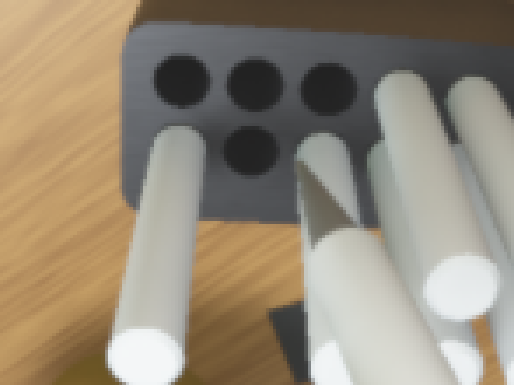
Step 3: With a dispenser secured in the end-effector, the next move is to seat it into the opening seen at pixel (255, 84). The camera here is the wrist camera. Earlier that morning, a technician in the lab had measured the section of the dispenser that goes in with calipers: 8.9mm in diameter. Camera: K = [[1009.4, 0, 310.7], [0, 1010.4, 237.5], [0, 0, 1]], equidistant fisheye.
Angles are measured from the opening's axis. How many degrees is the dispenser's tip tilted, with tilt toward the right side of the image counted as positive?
-8.4°
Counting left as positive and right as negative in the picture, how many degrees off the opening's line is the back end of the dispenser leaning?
-8.4°
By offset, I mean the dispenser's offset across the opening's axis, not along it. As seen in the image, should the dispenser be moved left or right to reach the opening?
Left
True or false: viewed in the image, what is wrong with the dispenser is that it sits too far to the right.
True
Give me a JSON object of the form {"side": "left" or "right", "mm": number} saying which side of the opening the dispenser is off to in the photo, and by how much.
{"side": "right", "mm": 7.9}
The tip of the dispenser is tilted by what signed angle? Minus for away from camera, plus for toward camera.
-3.7°
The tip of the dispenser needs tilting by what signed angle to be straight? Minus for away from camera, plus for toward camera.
+3.7°
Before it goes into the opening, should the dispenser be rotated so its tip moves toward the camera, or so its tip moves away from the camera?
It should be rotated so its tip moves toward the camera.
